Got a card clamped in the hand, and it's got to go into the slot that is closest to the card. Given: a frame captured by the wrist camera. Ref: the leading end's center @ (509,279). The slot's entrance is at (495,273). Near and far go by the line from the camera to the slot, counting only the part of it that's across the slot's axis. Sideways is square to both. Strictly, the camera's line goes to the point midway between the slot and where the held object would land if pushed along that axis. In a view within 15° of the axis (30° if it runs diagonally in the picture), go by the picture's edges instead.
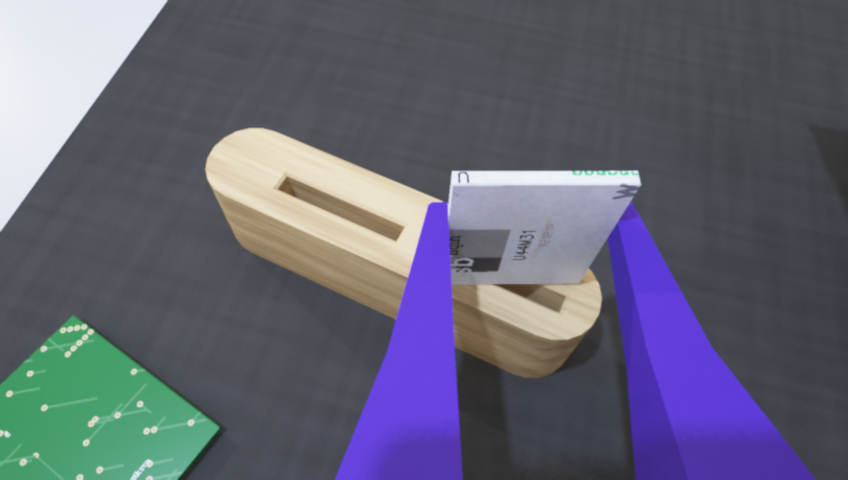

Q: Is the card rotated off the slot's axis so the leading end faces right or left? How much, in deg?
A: 0°

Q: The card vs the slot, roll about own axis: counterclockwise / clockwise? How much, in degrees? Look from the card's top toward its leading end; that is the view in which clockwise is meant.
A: counterclockwise, 26°

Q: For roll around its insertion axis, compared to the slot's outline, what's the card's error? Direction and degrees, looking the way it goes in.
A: Counterclockwise 26°

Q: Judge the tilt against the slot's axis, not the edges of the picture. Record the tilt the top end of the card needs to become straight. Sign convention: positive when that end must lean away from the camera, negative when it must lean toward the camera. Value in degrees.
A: 2°

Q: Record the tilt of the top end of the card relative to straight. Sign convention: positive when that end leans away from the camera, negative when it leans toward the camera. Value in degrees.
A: -2°

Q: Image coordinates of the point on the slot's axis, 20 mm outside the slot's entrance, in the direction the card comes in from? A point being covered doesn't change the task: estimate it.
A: (514,213)

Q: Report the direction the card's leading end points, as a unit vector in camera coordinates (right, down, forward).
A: [-0.02, 0.46, 0.89]

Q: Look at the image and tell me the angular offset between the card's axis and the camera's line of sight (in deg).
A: 26°

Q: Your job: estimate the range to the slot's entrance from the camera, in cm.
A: 10.5 cm

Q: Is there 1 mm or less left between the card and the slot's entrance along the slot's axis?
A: yes

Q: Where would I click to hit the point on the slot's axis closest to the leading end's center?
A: (495,272)

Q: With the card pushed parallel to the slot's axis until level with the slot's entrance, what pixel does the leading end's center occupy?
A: (509,279)
